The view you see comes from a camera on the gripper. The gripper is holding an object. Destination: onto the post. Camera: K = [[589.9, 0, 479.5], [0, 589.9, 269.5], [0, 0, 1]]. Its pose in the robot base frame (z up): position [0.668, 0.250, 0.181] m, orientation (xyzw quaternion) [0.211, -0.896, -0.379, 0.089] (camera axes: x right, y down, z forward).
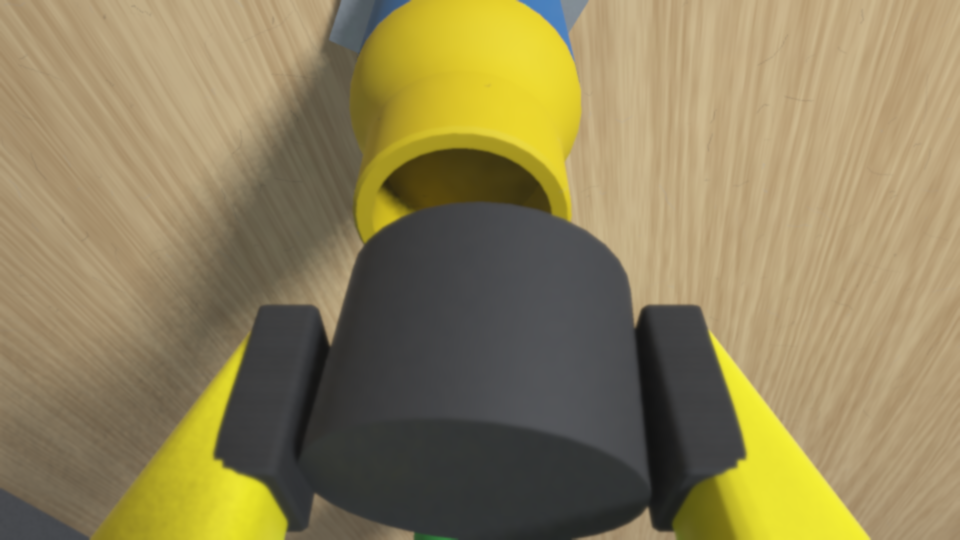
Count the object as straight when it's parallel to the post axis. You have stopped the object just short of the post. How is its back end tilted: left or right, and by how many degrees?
Left, 5°
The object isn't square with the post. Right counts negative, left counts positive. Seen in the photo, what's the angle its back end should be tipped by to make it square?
-5°
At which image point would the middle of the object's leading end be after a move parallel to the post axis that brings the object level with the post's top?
(488, 235)
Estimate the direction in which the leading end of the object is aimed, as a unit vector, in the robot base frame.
[-0.03, -0.12, -0.99]
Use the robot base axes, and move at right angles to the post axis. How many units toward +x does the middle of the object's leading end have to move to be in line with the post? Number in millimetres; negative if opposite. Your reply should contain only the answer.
5.2
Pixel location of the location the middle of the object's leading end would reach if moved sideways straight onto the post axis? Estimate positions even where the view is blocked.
(460, 288)
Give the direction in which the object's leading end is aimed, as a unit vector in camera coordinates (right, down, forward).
[0.08, -0.77, 0.63]
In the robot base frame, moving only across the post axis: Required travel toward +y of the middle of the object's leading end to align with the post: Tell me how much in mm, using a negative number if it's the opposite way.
-0.3
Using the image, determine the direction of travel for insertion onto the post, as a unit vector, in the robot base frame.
[0.00, 0.00, -1.00]
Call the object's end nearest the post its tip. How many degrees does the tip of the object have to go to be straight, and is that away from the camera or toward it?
5°, away from the camera
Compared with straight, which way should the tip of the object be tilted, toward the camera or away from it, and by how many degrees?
Away from the camera, 5°
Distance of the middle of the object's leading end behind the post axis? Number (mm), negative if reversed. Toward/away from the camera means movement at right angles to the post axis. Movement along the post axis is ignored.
2.6
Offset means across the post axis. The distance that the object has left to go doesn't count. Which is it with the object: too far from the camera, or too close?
Too far from the camera, 2.6 mm.
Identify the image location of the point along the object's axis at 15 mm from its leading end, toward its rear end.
(481, 386)
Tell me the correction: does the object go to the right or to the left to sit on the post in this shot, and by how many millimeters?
To the left, 4.5 millimeters
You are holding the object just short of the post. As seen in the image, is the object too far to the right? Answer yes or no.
Yes
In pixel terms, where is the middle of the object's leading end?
(489, 299)
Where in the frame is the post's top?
(462, 223)
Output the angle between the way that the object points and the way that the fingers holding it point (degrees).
7°
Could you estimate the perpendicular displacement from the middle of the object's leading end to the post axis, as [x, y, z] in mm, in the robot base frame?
[5.2, -0.3, 0.0]
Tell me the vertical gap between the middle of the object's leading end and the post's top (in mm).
14.9 mm
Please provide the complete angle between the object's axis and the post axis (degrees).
7°
